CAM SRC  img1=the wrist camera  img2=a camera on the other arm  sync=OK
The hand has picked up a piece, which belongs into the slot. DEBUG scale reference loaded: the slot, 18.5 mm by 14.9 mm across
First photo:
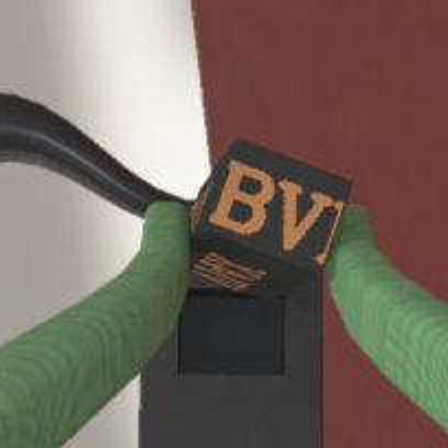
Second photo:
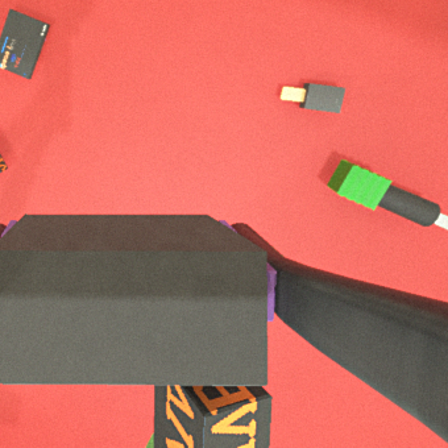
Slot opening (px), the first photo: (232, 331)
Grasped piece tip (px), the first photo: (233, 245)
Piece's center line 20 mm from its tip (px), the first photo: (253, 227)
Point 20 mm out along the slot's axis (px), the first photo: (233, 322)
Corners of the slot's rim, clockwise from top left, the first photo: (178, 287), (286, 288), (285, 375), (177, 374)
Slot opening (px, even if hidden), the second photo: (135, 335)
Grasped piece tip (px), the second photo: (209, 369)
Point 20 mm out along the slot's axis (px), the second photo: (136, 442)
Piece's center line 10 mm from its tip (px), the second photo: (207, 417)
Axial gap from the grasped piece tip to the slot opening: 6.3 mm
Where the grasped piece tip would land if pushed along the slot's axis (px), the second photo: (208, 336)
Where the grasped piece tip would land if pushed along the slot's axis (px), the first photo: (233, 250)
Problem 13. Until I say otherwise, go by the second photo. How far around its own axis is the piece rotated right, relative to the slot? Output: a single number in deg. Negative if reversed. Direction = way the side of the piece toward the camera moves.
+18.9
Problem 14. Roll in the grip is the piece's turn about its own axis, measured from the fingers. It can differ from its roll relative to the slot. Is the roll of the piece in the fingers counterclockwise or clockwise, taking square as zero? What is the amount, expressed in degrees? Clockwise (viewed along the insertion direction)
18.9° clockwise
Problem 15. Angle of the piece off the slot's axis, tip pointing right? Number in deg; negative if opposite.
+1.5
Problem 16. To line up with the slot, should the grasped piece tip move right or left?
Left
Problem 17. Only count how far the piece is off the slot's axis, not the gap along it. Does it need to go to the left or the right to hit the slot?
left
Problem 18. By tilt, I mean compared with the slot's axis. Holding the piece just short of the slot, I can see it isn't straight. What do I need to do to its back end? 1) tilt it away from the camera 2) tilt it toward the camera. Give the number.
2
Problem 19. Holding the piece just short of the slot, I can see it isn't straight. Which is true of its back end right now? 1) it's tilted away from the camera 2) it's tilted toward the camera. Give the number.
1
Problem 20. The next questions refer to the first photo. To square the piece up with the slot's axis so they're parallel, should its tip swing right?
Yes
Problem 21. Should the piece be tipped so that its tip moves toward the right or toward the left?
Its tip should move toward the right.
